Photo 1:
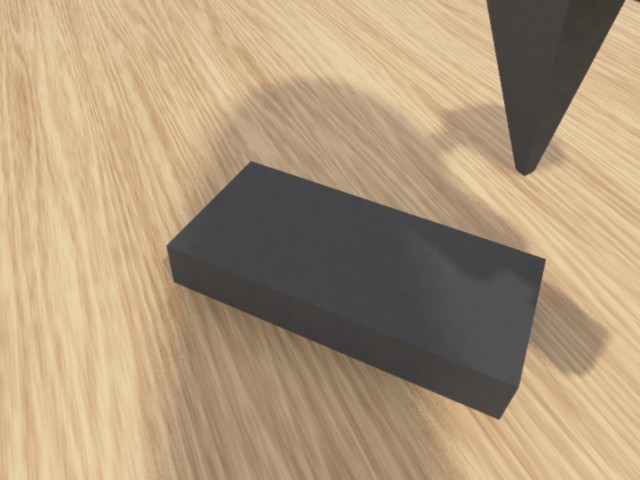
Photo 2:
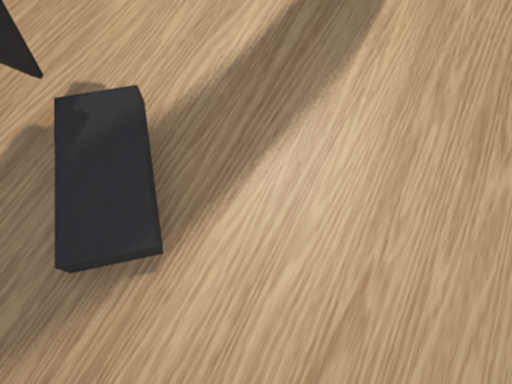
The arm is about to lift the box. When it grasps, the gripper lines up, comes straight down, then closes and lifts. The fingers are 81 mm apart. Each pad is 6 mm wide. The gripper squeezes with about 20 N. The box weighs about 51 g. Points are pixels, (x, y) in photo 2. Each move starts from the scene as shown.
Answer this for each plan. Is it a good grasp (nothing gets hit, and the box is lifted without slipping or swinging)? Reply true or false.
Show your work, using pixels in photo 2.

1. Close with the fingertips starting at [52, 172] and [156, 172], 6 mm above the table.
Way in: clear.
The fingers overlap it by 16 mm from their tips.
Width at the pads: 69 mm
Once gripped, the pads press on it about 10° from head-on.
Weight: about 51 g
Center of mass: [106, 172], 3 mm horizontally from the middle of where it's gripped
The pads can hold that.
Answer: true

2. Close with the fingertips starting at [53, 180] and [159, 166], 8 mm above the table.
Way in: clear.
The fingers overlap it by 14 mm from their tips.
Width at the pads: 66 mm
Once gripped, the pads press on it head-on.
Weight: about 51 g
Center of mass: [106, 172], 1 mm horizontally from the middle of where it's gripped
The pads can hold that.
Answer: true

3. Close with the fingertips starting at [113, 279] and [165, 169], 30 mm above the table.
Way in: clear.
Between the pads: nothing. They close 8 mm short of it.
Answer: false

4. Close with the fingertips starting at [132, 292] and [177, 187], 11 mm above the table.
Way in: clear.
The fingers overlap it by 11 mm from their tips.
They meet a corner or a slope.
That's too steep for friction to hold.
Answer: false

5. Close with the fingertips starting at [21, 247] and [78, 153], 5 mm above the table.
Way in: a finger hits the box at [65, 141].
Answer: false

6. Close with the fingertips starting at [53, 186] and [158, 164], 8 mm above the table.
Way in: clear.
The fingers overlap it by 15 mm from their tips.
Width at the pads: 66 mm
Once gripped, the pads press on it head-on.
Weight: about 51 g
Center of mass: [106, 172], 1 mm horizontally from the middle of where it's gripped
The pads can hold that.
Answer: true

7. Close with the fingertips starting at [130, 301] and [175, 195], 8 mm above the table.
Way in: clear.
The fingers overlap it by 14 mm from their tips.
They meet a corner or a slope.
That's too steep for friction to hold.
Answer: false

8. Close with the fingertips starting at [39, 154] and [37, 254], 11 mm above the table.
Way in: clear.
Between the pads: nothing. They close 14 mm to the side of it.
Answer: false
